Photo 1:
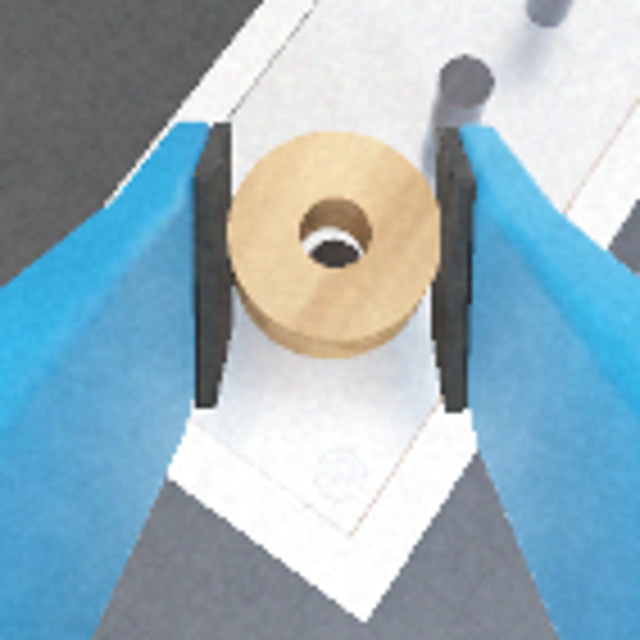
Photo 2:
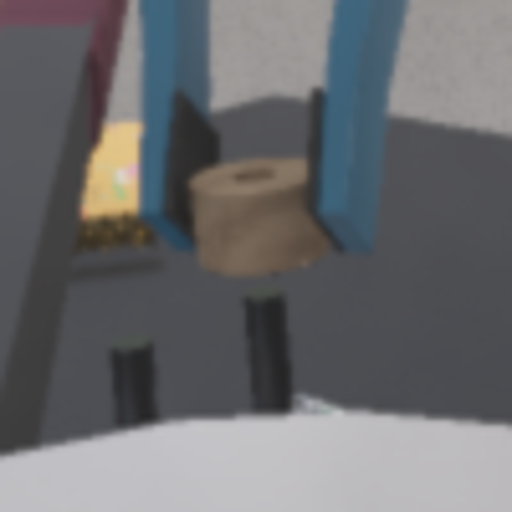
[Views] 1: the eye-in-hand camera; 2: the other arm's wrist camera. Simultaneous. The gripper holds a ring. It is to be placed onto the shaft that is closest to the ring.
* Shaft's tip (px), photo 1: [334, 268]
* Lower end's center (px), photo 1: [330, 261]
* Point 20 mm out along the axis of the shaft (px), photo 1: [336, 221]
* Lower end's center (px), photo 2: [264, 255]
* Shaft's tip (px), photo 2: [263, 291]
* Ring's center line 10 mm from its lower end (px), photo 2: [256, 191]
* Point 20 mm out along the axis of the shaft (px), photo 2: [252, 164]
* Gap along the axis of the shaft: 5.6 mm
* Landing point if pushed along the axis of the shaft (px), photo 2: [267, 290]
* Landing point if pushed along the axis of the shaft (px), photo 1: [329, 272]

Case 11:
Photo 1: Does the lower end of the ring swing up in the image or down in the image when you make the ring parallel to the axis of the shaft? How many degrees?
0°

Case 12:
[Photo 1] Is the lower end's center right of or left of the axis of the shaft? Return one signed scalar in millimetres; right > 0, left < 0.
-0.5
